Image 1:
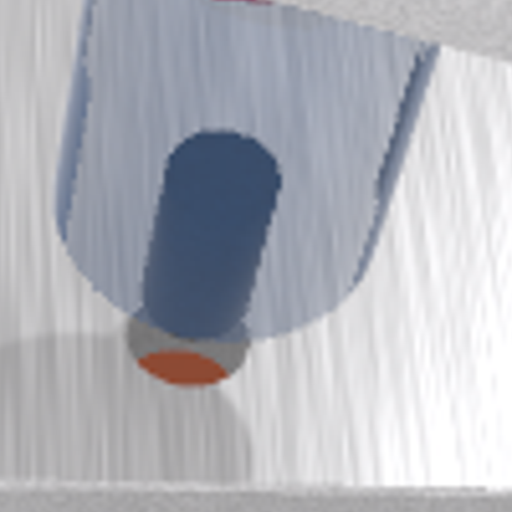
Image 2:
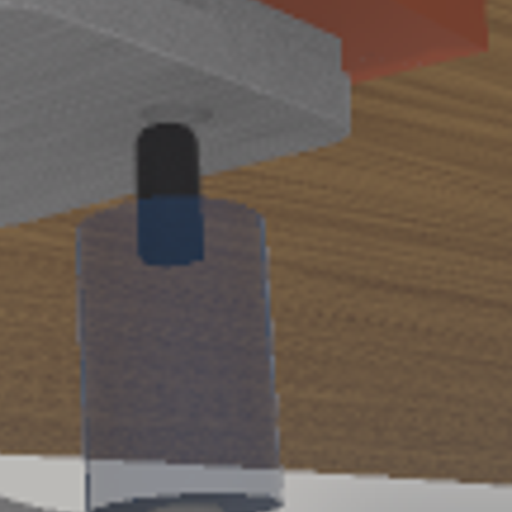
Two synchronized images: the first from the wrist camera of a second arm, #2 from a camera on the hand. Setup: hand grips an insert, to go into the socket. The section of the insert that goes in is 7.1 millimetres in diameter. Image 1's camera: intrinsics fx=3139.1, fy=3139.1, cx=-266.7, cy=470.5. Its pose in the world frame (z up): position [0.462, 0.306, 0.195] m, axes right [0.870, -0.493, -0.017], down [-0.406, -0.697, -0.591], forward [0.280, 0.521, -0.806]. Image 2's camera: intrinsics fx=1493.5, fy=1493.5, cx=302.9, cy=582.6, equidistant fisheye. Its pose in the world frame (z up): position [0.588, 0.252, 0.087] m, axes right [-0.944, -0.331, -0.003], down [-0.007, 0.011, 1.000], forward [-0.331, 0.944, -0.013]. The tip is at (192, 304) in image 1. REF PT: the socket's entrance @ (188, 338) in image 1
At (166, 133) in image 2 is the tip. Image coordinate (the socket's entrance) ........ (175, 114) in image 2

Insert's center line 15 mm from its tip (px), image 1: (224, 170)
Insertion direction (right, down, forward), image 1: [0.02, 0.59, 0.81]
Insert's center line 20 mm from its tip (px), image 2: (174, 306)
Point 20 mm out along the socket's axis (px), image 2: (172, 291)
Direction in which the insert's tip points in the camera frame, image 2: [-0.07, -0.99, 0.10]
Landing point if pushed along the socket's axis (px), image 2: (166, 116)
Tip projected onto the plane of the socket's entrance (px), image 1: (189, 323)
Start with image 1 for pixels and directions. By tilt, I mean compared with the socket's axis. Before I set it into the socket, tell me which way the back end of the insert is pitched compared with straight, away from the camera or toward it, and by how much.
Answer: Toward the camera by 6°
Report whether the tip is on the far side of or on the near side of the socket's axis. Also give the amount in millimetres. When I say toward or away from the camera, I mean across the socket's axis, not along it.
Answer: 1 mm to the far side
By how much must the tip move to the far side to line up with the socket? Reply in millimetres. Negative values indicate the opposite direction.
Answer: -1
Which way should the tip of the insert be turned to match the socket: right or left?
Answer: Right
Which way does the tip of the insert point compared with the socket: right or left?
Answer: Left
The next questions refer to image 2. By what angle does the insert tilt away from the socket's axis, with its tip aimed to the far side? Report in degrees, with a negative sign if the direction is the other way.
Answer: 5
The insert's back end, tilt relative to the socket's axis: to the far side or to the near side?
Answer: Near side
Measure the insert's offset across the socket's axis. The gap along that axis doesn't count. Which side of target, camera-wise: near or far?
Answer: Far.
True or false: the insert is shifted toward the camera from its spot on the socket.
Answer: False
